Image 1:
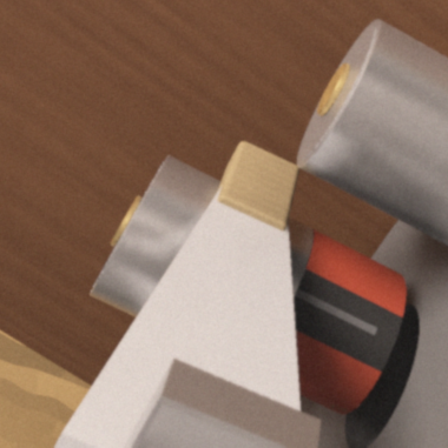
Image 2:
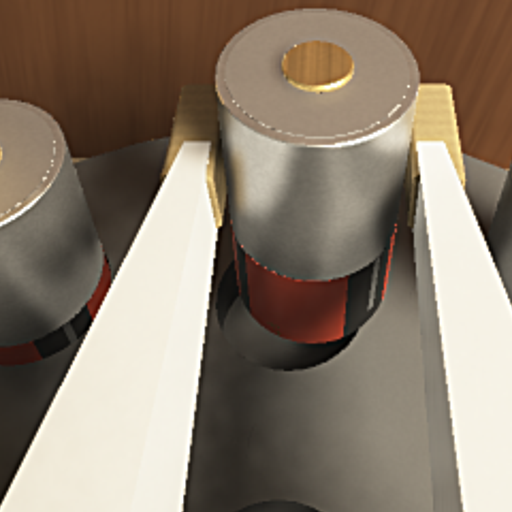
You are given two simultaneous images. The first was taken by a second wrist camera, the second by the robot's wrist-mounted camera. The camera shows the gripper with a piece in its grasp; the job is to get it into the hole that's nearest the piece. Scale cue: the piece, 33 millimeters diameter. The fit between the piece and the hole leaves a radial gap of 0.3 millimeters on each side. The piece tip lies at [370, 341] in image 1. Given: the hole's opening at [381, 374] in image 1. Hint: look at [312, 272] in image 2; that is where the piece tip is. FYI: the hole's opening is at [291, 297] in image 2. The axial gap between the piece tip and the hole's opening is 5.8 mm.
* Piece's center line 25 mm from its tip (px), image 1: [274, 293]
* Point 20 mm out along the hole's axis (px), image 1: [305, 336]
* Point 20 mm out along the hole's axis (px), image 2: [290, 246]
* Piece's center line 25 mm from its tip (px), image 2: [314, 204]
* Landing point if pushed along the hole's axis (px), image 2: [312, 286]
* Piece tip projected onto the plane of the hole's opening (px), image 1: [392, 352]
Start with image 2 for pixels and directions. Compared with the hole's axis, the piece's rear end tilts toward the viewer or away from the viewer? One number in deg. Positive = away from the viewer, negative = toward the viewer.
0.0
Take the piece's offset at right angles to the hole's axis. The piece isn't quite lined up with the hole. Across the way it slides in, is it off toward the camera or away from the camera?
away
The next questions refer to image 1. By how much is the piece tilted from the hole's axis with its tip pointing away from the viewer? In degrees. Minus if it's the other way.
0.0
